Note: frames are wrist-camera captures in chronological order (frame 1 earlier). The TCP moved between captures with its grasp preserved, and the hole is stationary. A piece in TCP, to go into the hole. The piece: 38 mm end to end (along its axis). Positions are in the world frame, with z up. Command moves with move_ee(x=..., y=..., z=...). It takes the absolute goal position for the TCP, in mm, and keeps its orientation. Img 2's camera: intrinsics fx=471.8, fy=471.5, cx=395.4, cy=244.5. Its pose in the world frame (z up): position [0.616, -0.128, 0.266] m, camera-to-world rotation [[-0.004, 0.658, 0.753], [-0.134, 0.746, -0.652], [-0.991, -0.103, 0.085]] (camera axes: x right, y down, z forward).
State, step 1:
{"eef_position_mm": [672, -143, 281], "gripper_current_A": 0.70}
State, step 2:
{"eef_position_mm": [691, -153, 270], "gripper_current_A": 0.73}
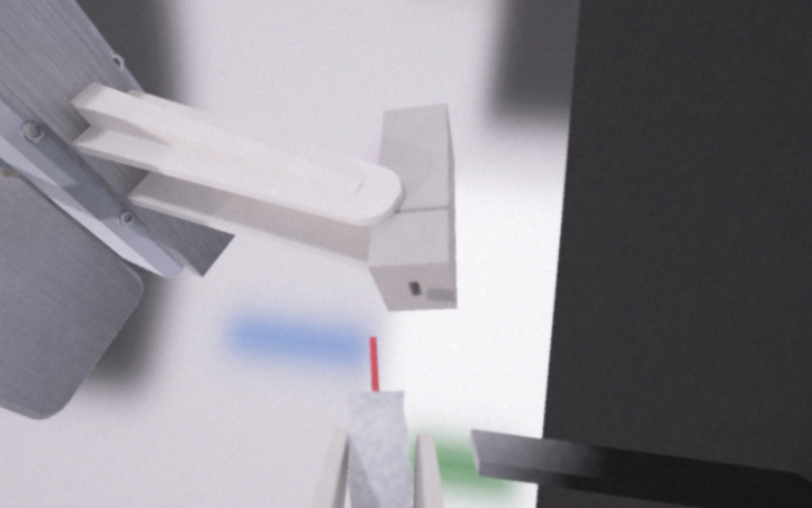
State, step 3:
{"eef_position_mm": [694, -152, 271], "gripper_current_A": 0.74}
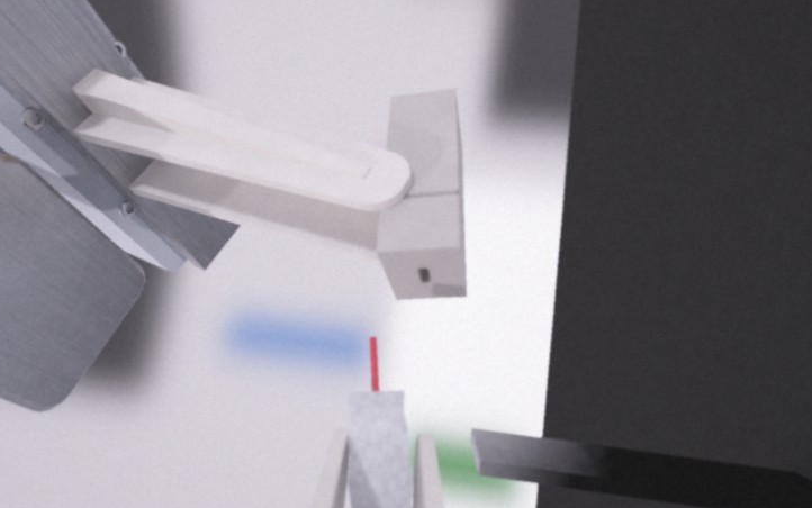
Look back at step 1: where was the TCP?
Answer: [672, -143, 281]

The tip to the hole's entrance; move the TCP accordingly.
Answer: move_ee(x=690, y=-164, z=263)
